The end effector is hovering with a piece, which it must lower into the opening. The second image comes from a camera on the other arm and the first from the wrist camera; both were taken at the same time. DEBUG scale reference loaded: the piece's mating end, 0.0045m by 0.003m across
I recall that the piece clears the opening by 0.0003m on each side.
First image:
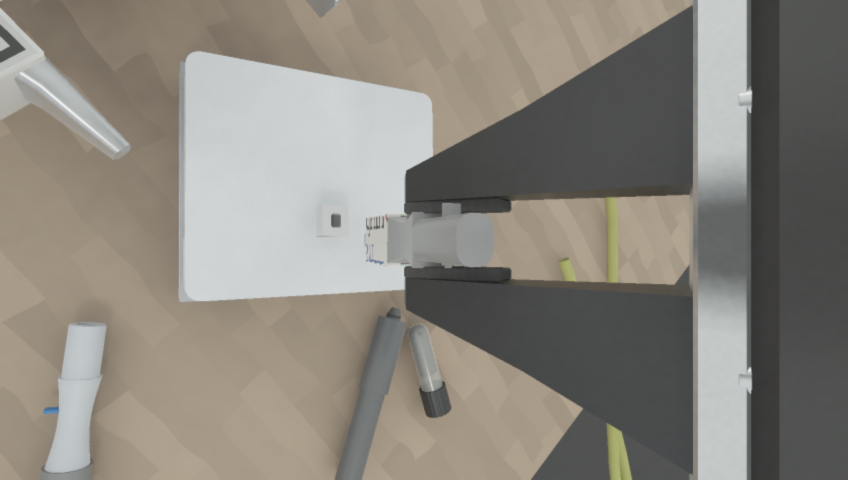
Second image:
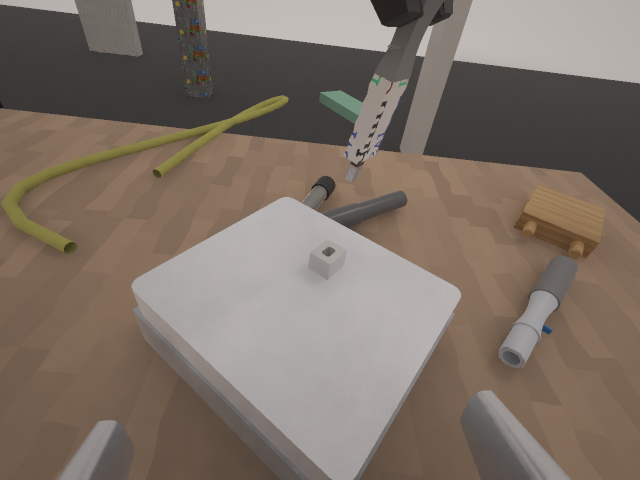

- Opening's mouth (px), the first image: (336, 220)
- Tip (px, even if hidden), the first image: (368, 239)
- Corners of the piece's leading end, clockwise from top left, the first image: (364, 233), (372, 233), (372, 246), (364, 246)
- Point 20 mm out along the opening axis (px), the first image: (356, 216)
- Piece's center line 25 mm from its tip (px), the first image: (389, 239)
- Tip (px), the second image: (350, 178)
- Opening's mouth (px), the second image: (328, 251)
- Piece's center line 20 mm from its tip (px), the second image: (372, 125)
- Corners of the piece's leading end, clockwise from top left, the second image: (344, 178), (350, 175), (356, 179), (350, 182)
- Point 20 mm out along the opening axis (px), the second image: (335, 208)
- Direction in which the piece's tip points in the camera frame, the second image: [-0.26, 0.68, 0.69]
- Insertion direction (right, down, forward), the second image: [-0.10, 0.76, 0.64]
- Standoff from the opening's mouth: 28.0 mm
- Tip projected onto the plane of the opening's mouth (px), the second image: (339, 240)
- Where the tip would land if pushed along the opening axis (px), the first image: (338, 242)

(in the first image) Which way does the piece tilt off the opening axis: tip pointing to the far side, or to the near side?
Far side

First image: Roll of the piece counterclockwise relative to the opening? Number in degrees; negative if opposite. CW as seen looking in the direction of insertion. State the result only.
0

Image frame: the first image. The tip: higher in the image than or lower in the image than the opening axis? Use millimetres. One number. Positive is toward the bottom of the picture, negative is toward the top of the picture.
7.9

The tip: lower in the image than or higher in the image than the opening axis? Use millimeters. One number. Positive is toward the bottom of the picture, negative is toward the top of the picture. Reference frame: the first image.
7.9

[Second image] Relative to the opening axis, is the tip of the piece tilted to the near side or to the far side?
Far side

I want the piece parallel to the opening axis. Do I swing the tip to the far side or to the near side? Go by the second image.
Near side
